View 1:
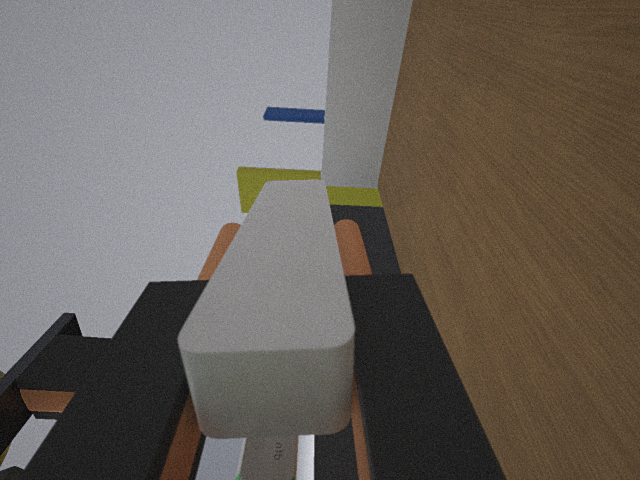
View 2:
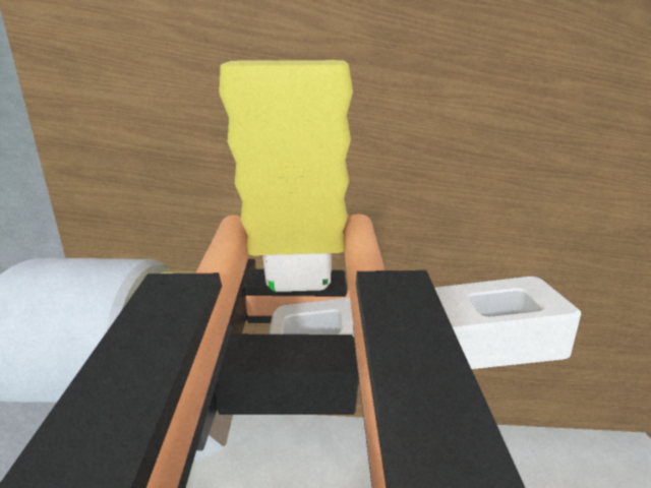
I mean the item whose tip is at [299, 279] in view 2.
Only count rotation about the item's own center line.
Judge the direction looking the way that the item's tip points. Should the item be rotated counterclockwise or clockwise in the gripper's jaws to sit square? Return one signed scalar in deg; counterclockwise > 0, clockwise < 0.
-1.8

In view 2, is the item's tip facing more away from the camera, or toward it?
Away
